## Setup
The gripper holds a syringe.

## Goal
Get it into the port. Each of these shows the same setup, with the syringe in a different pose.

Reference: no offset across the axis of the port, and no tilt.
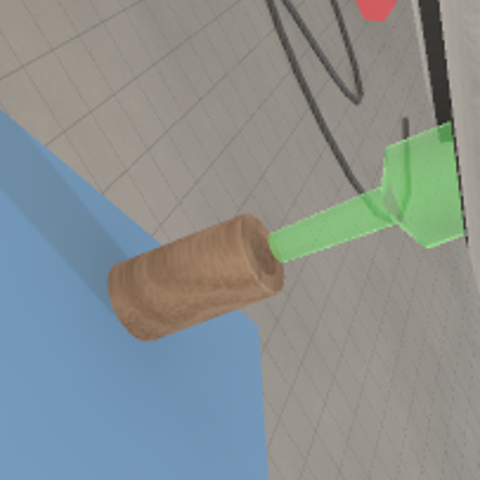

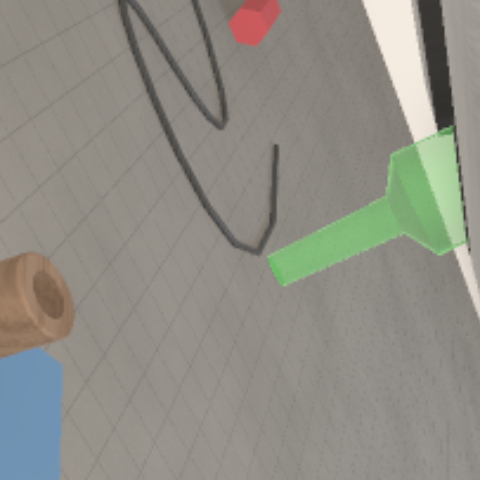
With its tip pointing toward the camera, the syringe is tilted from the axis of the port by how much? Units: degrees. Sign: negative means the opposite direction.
6
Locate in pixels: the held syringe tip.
(276, 271)
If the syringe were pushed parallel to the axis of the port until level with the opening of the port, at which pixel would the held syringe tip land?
(76, 333)

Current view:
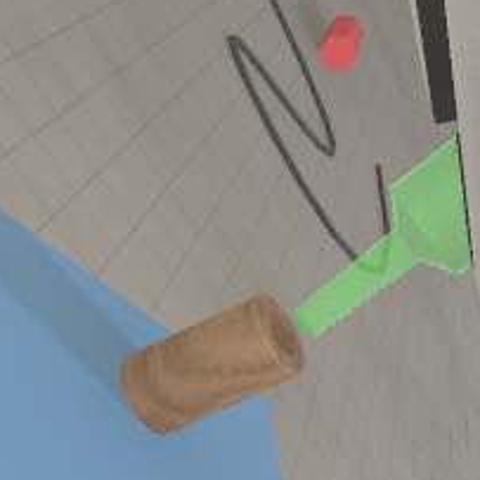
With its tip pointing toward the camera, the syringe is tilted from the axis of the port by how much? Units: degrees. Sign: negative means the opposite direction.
8
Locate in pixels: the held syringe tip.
(304, 324)
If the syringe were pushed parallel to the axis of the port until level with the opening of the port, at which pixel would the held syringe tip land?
(282, 334)
